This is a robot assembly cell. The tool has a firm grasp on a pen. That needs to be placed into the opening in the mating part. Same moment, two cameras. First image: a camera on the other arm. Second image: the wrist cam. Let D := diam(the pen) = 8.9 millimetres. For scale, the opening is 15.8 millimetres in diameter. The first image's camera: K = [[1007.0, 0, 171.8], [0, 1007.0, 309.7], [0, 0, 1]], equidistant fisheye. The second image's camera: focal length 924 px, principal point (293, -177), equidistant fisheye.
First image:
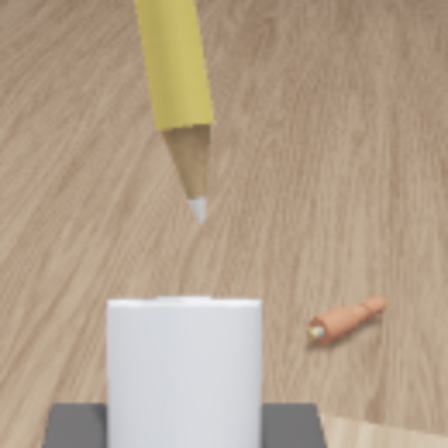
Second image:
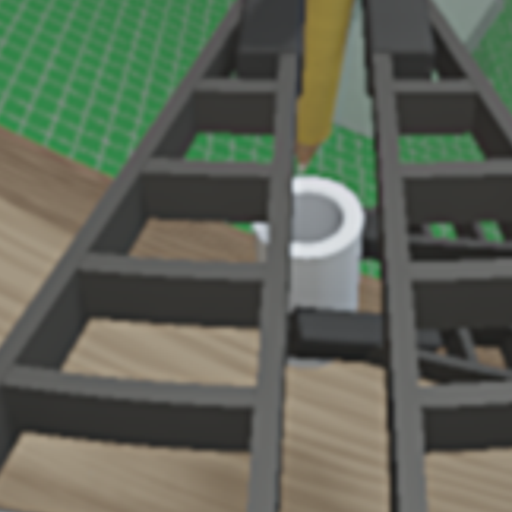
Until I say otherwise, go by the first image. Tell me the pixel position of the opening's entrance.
(184, 302)
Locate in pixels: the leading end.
(200, 222)
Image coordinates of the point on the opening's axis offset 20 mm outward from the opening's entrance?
(184, 170)
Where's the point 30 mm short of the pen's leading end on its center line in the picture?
(169, 28)
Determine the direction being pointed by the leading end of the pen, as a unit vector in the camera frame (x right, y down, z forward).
[0.16, 0.98, 0.13]
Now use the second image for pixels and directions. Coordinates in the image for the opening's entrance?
(307, 216)
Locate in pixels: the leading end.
(302, 170)
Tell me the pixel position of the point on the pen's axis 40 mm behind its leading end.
(322, 40)
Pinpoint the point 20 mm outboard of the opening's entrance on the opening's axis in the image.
(307, 151)
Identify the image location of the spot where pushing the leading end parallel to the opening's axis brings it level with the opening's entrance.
(302, 208)
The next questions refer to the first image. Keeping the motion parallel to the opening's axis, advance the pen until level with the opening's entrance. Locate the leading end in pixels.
(200, 302)
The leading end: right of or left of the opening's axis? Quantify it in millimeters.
Right, 2 mm
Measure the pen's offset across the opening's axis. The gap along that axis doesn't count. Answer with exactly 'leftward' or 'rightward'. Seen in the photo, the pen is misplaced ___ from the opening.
rightward
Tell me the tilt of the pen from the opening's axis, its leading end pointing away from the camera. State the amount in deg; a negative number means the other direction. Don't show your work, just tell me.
4
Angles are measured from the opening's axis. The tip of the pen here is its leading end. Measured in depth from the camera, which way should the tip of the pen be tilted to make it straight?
Toward the camera
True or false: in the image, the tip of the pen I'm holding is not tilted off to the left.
True
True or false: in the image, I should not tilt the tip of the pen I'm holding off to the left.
False
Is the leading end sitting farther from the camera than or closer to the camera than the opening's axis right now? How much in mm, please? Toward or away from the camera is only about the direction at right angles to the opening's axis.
Farther, 1 mm
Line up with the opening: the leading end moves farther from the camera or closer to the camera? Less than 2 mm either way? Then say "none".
none
